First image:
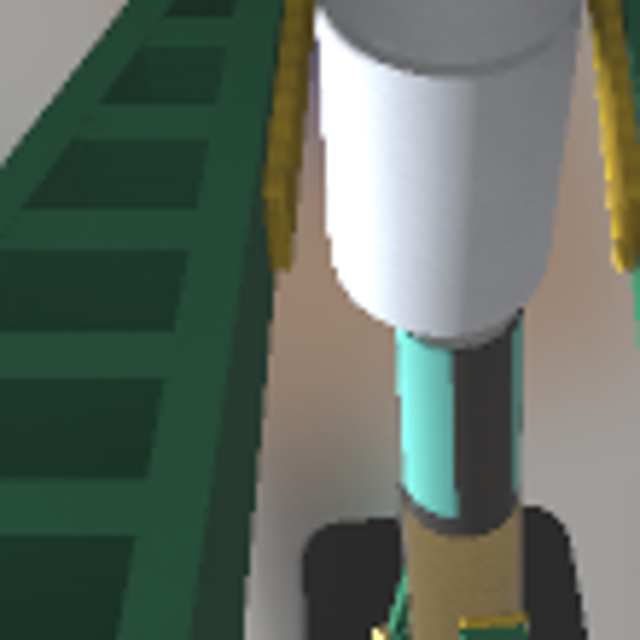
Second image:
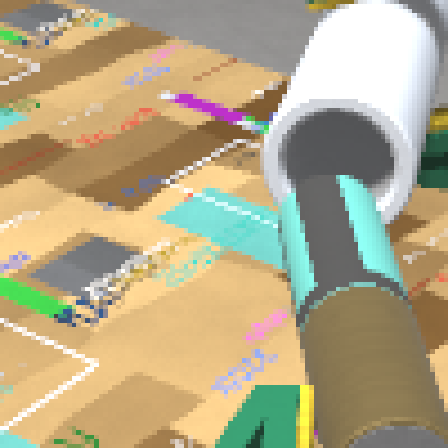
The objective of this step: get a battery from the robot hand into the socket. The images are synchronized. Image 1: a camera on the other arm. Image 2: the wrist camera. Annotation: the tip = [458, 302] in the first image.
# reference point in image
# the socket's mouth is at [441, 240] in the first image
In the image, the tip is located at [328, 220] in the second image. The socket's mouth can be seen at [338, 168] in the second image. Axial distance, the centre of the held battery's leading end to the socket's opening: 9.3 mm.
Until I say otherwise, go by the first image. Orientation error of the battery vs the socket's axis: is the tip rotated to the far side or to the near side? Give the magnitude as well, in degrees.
far side, 15 degrees

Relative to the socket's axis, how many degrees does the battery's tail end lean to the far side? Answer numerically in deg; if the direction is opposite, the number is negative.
-15

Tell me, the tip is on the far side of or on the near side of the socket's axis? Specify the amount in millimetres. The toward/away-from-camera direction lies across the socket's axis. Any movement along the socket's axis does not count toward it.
0.0 mm

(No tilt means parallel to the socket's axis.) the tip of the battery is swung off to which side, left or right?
left

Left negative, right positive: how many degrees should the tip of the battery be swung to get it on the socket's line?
3°

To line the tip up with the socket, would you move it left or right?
left

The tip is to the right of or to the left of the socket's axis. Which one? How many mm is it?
right, 1.6 mm
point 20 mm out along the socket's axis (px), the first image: [436, 364]
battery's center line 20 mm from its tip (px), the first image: [461, 465]
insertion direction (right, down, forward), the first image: [0.01, -0.63, -0.77]
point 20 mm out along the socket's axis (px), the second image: [308, 254]
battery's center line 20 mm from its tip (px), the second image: [354, 318]
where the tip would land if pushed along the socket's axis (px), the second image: [341, 182]
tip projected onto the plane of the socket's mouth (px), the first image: [461, 241]
